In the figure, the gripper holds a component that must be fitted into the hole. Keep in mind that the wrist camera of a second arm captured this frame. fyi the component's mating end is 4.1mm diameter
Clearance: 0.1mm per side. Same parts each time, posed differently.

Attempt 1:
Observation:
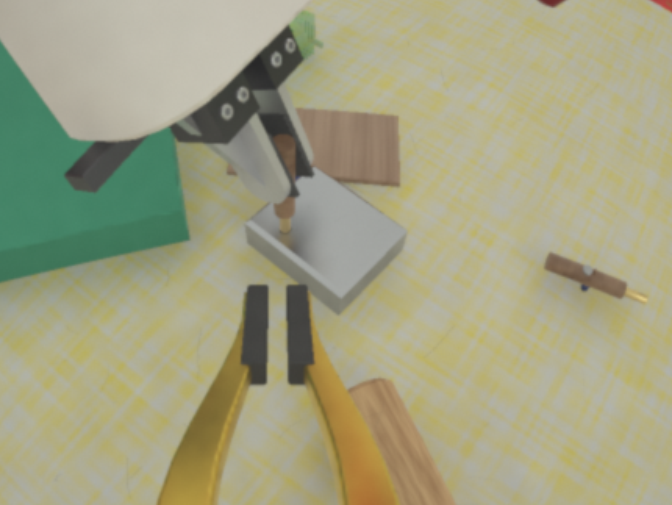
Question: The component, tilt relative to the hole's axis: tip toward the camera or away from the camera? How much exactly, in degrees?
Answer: 0°

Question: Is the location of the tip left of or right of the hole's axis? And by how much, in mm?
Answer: 0.0 mm

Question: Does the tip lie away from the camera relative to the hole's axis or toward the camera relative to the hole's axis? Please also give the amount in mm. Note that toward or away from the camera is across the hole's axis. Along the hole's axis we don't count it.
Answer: 0.0 mm
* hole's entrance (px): [285, 229]
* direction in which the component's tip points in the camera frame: [0.01, 0.46, 0.89]

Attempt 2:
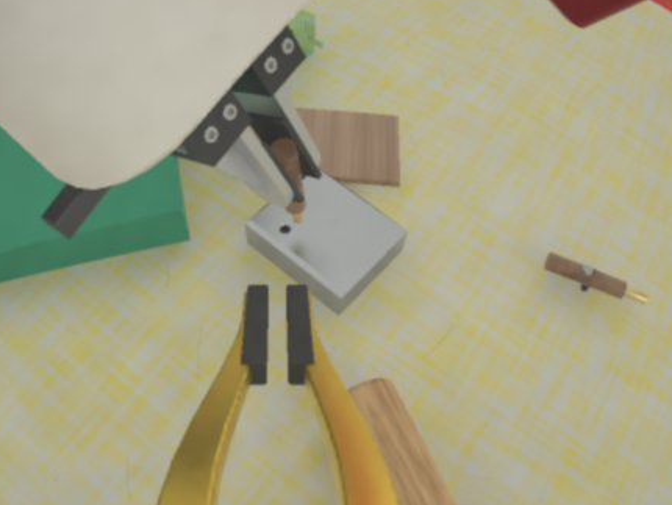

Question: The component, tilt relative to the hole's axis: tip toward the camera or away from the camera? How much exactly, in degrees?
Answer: away, 10°

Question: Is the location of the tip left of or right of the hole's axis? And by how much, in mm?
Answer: right, 4.9 mm

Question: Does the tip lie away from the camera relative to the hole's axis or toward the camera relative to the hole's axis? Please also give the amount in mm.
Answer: toward, 2.4 mm
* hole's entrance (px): [285, 229]
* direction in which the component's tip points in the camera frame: [0.10, 0.29, 0.95]

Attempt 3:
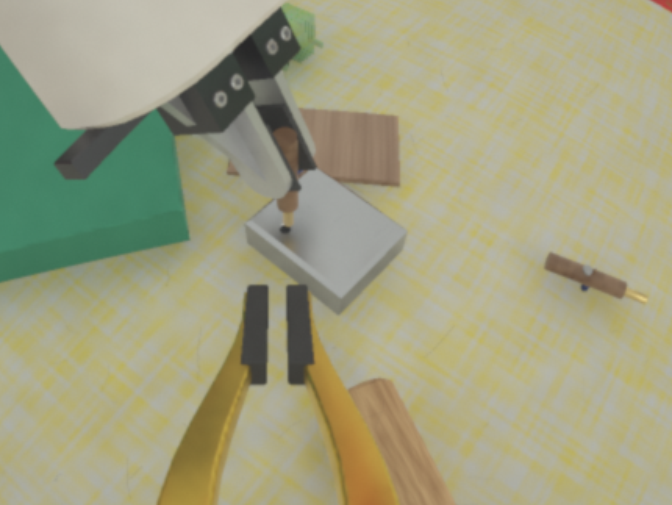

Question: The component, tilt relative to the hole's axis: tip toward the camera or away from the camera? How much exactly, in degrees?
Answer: away, 2°

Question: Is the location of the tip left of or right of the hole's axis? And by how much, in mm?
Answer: right, 1.4 mm

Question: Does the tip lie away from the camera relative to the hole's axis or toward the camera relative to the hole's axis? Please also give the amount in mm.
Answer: toward, 0.8 mm
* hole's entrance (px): [285, 229]
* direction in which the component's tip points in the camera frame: [0.02, 0.43, 0.90]

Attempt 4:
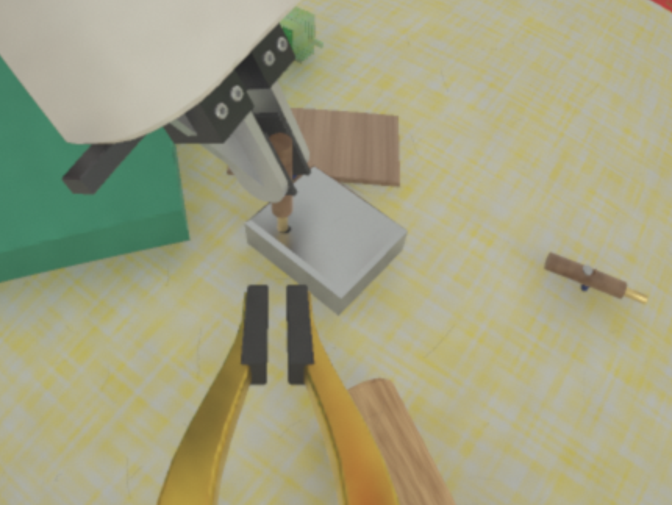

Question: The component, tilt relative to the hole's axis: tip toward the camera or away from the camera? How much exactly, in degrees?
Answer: 0°

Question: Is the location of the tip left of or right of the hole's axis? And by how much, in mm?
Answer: left, 0.9 mm

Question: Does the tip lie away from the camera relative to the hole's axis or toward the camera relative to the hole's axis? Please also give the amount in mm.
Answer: away, 0.5 mm
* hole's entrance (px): [285, 229]
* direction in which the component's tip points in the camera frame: [0.01, 0.46, 0.89]

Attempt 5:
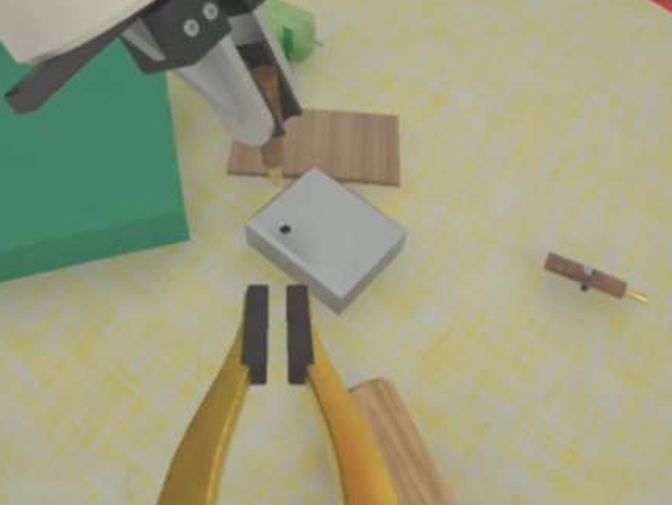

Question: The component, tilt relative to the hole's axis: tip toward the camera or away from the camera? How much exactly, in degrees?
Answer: toward, 1°

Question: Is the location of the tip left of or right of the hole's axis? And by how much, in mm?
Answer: left, 2.5 mm

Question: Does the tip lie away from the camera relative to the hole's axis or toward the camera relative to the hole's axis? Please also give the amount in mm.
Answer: toward, 0.3 mm
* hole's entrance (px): [285, 229]
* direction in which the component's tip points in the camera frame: [0.06, 0.48, 0.88]

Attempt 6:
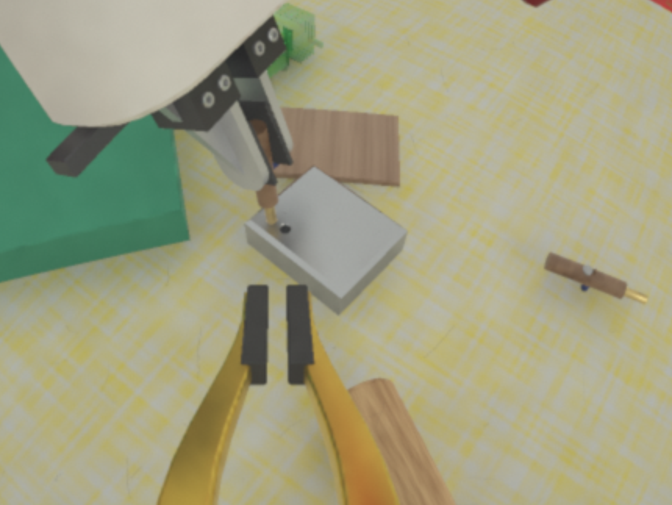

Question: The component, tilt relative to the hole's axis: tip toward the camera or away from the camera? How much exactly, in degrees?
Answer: toward, 4°

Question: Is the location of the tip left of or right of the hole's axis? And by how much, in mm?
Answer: left, 5.0 mm

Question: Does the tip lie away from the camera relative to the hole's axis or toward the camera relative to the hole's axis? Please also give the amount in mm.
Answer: away, 3.2 mm
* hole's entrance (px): [285, 229]
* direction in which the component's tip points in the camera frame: [0.09, 0.51, 0.86]

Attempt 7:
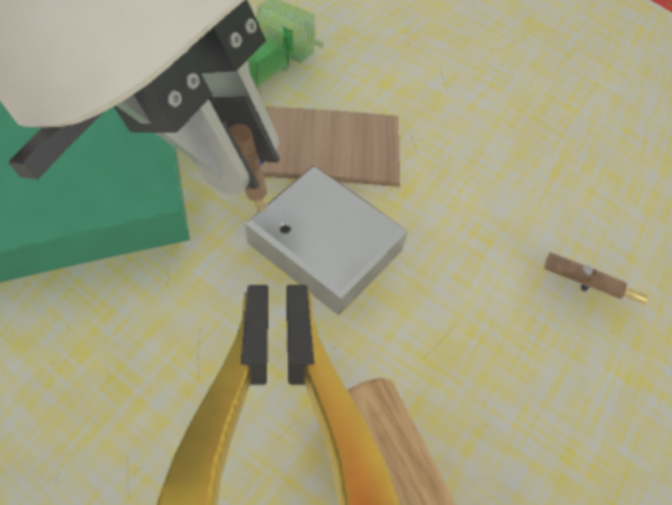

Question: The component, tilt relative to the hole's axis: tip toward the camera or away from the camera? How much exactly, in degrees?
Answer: away, 9°

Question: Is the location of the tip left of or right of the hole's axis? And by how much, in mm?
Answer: left, 8.6 mm

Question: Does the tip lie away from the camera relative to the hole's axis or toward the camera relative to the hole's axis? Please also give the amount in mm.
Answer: away, 5.0 mm
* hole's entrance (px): [285, 229]
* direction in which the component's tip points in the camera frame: [0.10, 0.31, 0.95]

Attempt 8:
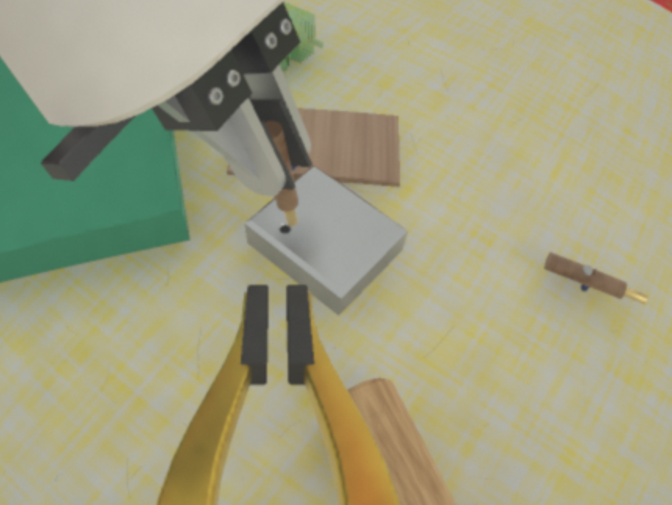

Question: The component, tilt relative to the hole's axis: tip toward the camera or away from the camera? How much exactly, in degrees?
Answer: 0°

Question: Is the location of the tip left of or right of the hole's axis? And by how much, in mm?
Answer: right, 2.8 mm

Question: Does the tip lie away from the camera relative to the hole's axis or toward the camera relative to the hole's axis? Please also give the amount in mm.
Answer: toward, 4.4 mm
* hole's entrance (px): [285, 229]
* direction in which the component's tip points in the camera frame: [0.15, 0.45, 0.88]
